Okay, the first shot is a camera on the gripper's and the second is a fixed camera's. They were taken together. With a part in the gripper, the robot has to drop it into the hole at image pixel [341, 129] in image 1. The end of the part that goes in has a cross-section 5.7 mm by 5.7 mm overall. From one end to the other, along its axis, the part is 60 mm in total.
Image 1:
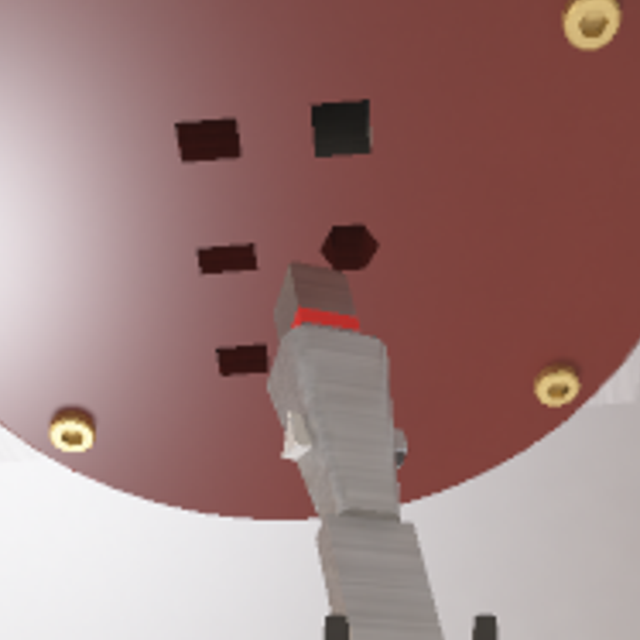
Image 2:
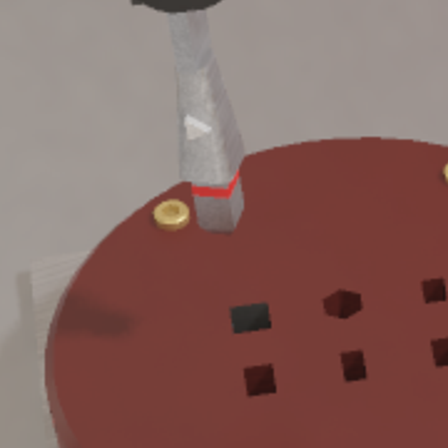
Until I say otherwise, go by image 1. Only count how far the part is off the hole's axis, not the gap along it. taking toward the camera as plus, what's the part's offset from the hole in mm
+1.9 mm

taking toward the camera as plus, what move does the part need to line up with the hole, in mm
-1.9 mm

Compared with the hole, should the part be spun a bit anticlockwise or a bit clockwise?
anticlockwise

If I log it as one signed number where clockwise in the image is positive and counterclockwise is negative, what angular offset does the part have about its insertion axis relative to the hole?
21°

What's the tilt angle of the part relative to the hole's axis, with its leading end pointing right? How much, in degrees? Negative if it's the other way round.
-4

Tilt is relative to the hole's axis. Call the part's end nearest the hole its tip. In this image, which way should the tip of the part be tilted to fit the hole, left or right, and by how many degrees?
Right, 4 degrees

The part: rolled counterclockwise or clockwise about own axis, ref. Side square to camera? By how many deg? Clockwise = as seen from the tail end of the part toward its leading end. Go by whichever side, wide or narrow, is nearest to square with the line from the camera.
Clockwise, 27°
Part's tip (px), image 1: (305, 279)
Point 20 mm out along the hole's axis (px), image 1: (360, 247)
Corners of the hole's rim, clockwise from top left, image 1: (310, 104), (369, 99), (371, 153), (315, 158)
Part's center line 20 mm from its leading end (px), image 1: (339, 424)
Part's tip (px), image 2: (223, 227)
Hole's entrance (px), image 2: (250, 318)
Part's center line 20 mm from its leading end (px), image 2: (206, 125)
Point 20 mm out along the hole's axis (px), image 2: (235, 229)
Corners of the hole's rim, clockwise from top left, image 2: (229, 307), (267, 301), (271, 328), (233, 334)
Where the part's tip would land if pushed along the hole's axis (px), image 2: (243, 344)
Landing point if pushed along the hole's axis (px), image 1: (286, 119)
